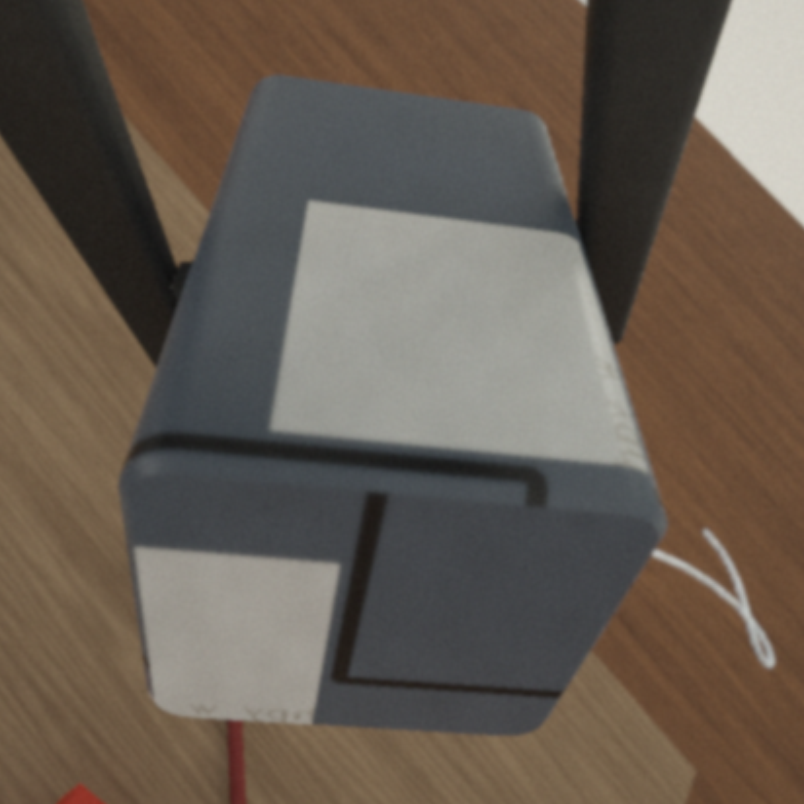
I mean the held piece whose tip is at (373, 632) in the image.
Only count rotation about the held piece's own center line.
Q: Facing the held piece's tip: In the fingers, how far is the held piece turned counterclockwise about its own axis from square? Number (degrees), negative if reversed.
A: -15
